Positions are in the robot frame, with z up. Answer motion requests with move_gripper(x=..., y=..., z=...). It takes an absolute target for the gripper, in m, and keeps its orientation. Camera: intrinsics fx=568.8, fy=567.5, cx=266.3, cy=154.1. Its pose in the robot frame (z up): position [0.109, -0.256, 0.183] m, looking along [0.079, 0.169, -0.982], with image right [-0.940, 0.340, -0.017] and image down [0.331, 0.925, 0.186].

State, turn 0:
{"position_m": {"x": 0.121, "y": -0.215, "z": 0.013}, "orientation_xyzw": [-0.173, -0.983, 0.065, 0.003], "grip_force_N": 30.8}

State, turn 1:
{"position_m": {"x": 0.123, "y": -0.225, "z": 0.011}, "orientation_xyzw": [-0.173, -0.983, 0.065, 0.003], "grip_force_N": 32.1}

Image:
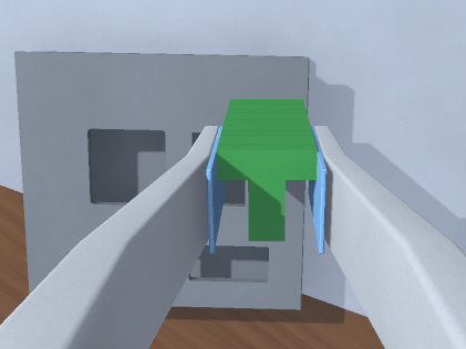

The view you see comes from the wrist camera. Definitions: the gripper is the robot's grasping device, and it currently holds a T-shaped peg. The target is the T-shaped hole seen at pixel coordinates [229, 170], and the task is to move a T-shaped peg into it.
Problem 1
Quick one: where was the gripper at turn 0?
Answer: {"x": 0.121, "y": -0.215, "z": 0.013}
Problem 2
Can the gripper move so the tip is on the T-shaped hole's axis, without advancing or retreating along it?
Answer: move_gripper(x=0.142, y=-0.216, z=0.011)
